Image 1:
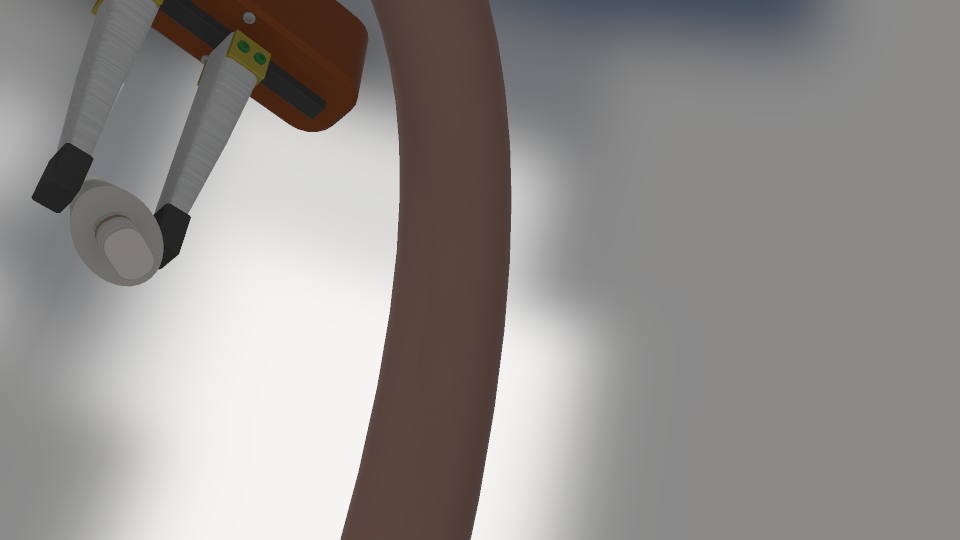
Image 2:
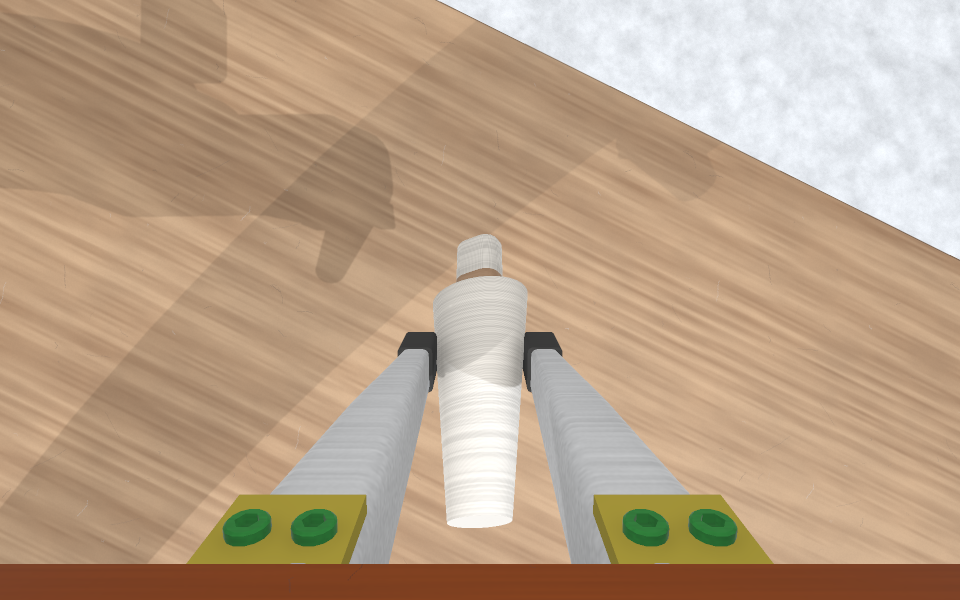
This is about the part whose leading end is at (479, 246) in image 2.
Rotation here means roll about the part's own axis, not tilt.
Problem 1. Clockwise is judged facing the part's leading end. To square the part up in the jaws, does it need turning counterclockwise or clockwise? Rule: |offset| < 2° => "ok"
Counterclockwise

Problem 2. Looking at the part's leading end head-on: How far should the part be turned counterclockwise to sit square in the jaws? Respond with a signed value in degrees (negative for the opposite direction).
29

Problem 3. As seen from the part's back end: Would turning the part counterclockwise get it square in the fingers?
No

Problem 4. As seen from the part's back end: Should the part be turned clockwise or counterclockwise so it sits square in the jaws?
Clockwise
